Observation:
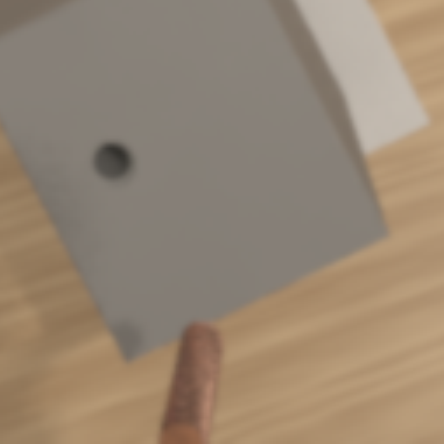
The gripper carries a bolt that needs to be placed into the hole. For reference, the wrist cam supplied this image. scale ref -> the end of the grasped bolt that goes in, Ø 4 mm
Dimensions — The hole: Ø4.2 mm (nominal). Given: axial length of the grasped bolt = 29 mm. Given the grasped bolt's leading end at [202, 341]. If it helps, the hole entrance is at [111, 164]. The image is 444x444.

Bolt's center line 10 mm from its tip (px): [189, 410]
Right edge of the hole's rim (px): [130, 165]
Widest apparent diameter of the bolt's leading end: 46 px
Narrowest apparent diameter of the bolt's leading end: 42 px
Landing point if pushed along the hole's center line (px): [195, 184]
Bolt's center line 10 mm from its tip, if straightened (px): [206, 416]
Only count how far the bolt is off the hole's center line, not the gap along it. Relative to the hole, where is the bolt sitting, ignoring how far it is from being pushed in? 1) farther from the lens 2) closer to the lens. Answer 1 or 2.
1
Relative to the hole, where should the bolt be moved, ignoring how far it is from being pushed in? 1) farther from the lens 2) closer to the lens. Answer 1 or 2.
2
